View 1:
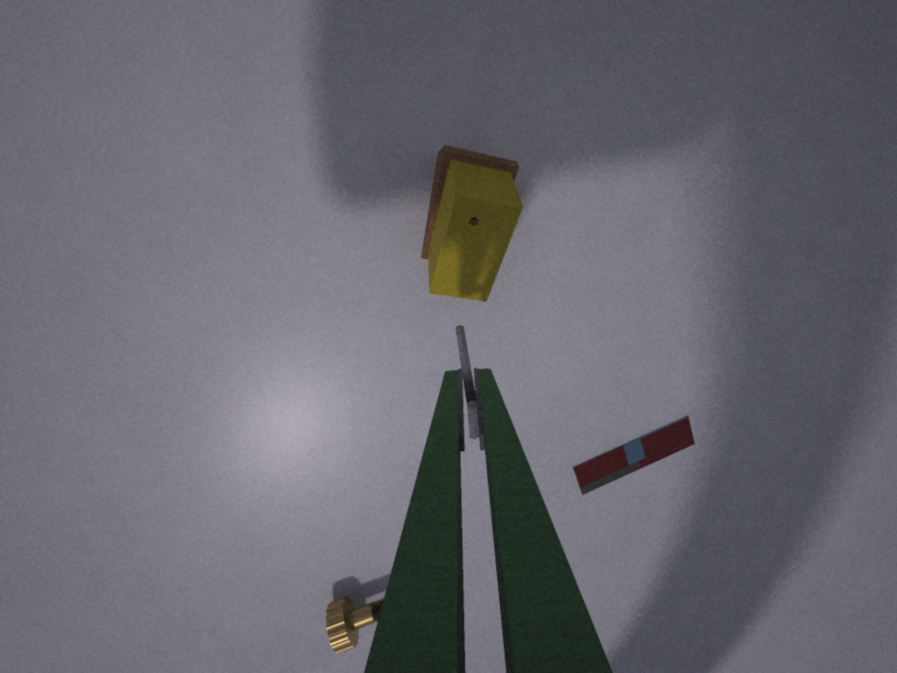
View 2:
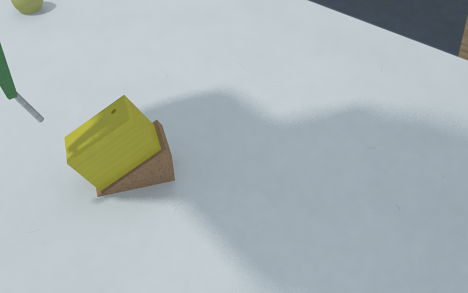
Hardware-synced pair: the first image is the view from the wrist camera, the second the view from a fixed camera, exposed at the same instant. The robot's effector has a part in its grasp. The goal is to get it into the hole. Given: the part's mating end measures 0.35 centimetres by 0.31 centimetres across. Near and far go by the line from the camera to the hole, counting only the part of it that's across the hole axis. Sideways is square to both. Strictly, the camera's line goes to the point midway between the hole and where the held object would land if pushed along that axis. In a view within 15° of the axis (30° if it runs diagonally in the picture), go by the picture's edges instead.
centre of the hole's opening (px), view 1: (473, 221)
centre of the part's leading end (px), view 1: (459, 328)
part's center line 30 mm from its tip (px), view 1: (469, 389)
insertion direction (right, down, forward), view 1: [-0.06, -0.70, 0.71]
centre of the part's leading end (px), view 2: (41, 120)
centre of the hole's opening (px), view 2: (113, 111)
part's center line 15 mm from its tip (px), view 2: (22, 102)
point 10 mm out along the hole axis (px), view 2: (101, 100)
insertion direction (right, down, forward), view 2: [0.50, 0.58, 0.64]
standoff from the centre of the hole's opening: 22 mm
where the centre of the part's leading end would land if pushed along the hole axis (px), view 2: (69, 144)
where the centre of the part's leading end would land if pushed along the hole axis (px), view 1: (455, 290)
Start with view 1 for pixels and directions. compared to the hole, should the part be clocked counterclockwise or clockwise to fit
clockwise
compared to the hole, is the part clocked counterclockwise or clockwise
counterclockwise
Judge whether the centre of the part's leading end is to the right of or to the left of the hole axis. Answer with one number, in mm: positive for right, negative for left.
-10
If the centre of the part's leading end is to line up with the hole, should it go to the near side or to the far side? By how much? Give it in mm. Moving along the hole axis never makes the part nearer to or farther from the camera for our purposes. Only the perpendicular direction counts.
near side, 30 mm
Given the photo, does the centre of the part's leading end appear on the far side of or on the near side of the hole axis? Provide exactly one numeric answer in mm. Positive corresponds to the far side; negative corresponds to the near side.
30
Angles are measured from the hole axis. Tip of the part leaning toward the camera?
No
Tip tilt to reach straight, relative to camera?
3° toward the camera.
